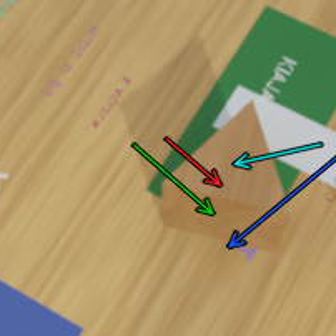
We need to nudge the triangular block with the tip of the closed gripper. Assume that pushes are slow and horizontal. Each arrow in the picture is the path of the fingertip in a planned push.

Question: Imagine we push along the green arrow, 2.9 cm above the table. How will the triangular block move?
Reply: It slides, and turns counterclockwise by about 50° (seen from above).
